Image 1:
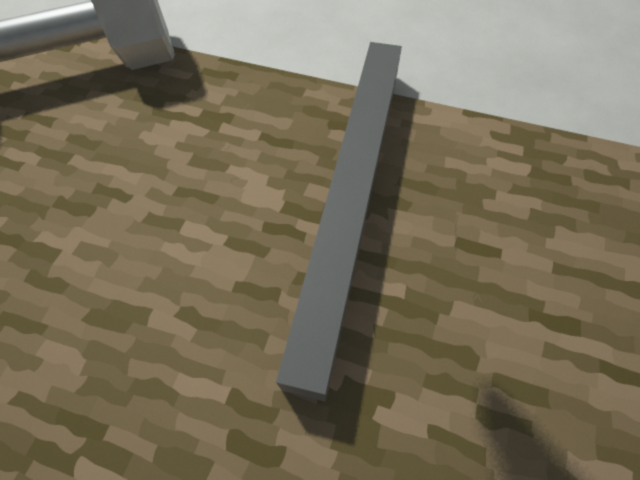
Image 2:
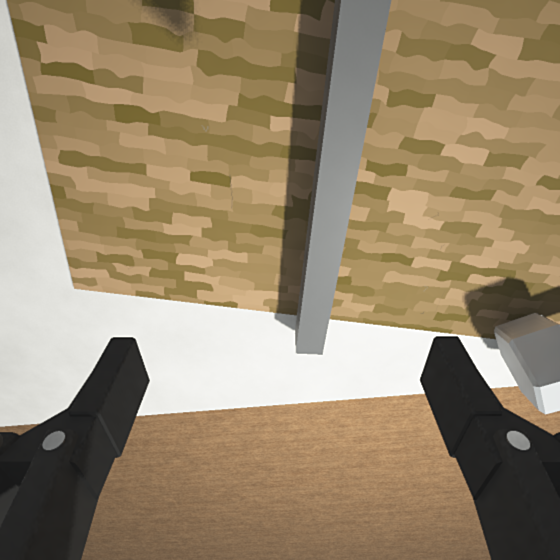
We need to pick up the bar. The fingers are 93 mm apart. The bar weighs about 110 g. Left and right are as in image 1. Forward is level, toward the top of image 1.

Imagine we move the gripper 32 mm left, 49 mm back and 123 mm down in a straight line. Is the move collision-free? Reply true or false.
true
